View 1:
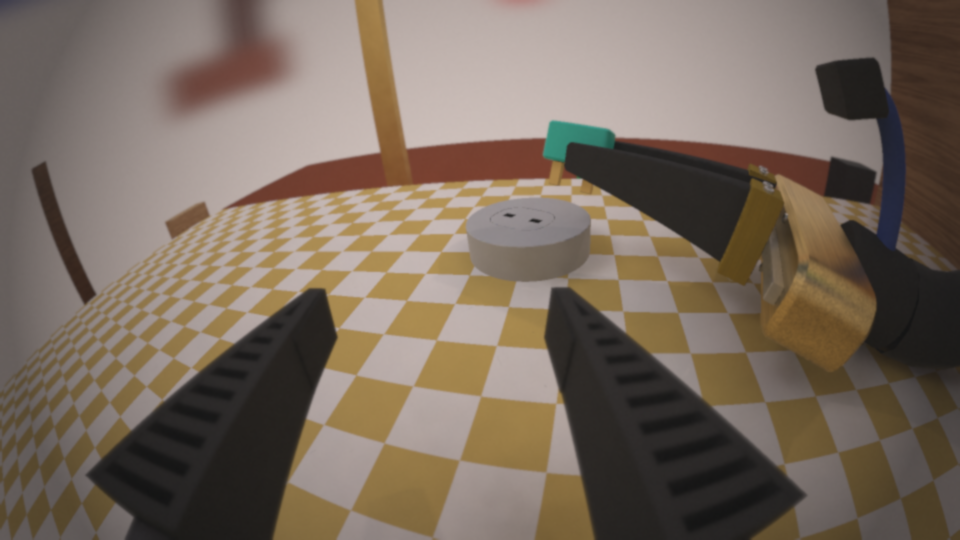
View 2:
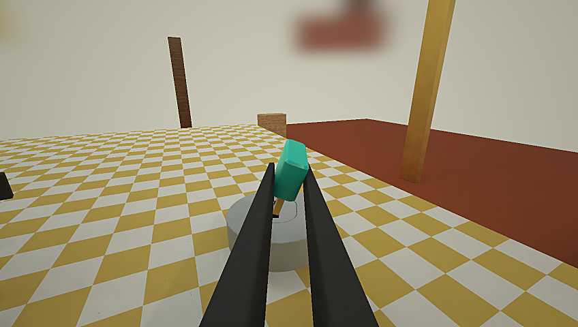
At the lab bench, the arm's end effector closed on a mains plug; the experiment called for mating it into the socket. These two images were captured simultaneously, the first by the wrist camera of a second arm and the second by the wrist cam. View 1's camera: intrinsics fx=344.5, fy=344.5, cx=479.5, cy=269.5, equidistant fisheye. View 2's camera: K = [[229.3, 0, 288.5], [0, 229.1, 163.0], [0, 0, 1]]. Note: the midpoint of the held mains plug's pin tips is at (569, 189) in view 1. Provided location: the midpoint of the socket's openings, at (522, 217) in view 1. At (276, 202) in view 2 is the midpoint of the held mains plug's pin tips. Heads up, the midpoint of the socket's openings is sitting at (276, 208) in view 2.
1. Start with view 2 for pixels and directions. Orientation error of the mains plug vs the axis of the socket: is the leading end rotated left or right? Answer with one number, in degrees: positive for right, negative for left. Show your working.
Leading end at (276, 202)
30 mm back along its center line: (291, 164)
If it were straight, that would be at (276, 160)
The difference has a component of 15.5 px right
At about 1.57 px/mm, that's 15.5 / 1.57 = 9.9 mm
Its back end leans asin(9.9 / 30) = 19° that way, so its leading end points left
Final answer: -19

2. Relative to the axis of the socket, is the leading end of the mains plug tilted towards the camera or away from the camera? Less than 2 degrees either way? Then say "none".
Away

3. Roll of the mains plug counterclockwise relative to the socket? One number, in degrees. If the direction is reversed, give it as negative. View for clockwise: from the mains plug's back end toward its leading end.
+1

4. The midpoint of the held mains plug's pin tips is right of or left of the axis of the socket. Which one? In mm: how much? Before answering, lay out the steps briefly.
Leading end at (276, 202), socket at (276, 208)
Gap along the axis ≈ 24.9 mm
Pushed straight in, it lands at (277, 233)
Its miss has a component of 0.4 px right
Scale that way ≈ 1.27 px/mm
Offset = 0.4 / 1.27 = 0.3 mm
Final answer: Right, 0.3 mm

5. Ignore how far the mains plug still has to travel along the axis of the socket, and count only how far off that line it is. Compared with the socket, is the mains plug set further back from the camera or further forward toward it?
Further forward

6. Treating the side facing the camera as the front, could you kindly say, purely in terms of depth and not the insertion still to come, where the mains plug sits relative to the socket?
In front of it

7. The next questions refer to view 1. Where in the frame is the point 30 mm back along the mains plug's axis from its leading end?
(579, 141)

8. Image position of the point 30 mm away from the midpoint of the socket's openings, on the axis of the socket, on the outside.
(518, 175)

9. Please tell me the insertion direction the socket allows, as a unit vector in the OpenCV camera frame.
[0.12, 0.86, 0.50]

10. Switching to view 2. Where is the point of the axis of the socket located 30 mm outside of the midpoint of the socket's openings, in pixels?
(275, 176)

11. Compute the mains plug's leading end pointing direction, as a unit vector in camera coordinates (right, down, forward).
[-0.34, 0.86, 0.38]

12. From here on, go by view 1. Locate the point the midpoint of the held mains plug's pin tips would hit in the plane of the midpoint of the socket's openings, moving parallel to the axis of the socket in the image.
(570, 226)
